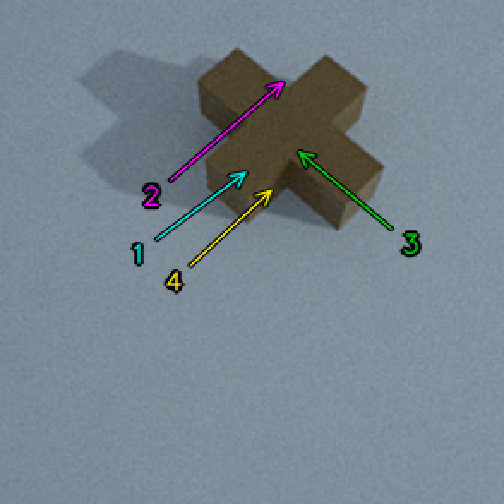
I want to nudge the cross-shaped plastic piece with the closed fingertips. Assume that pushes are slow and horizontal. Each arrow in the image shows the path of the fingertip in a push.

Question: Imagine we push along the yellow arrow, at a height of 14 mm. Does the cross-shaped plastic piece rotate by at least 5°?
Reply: Yes
